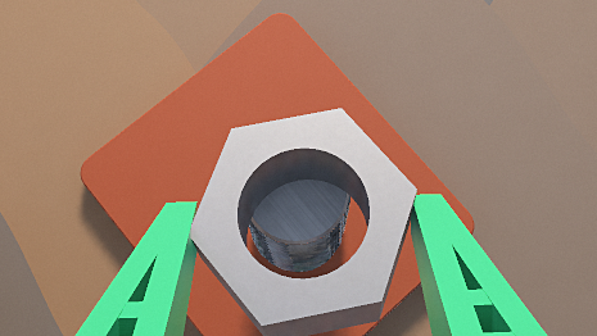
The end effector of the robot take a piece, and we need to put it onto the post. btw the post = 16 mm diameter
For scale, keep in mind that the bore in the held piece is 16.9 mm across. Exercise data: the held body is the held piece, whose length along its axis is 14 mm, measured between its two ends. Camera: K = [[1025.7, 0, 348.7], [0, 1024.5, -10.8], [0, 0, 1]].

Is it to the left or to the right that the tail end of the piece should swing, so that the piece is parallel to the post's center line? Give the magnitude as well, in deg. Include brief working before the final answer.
Lower end at (307, 238)
10 mm back along its center line: (304, 219)
If it were straight, that would be at (307, 226)
The difference has a component of 2.9 px to the left
At about 7.7 px/mm, that's 2.9 / 7.7 = 0.4 mm
Its tail end leans asin(0.4 / 10) = 2° that way, so its lower end points to the right
So: Right, 2°
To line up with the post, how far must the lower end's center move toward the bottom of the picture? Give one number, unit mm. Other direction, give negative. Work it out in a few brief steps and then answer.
Lower end at (307, 238), post at (296, 189)
Gap along the axis ≈ 1.5 mm
Pushed straight on, it lands at (307, 240)
Its miss has a component of 50.7 px toward the bottom of the picture
Scale that way ≈ 7.12 px/mm
Offset = 50.7 / 7.12 = 7.1 mm
So: -7.1
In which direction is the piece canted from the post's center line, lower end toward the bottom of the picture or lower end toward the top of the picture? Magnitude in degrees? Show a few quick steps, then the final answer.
Lower end at (307, 238)
10 mm back along its center line: (304, 219)
If it were straight, that would be at (307, 226)
The difference has a component of 7.1 px toward the top of the picture
At about 7.77 px/mm, that's 7.1 / 7.77 = 0.9 mm
Its tail end leans asin(0.9 / 10) = 5° that way, so its lower end points toward the bottom of the picture
So: Down, 5°
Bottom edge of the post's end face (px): (295, 240)
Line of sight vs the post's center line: 12°
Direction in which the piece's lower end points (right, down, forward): [0.00, 0.47, 0.88]
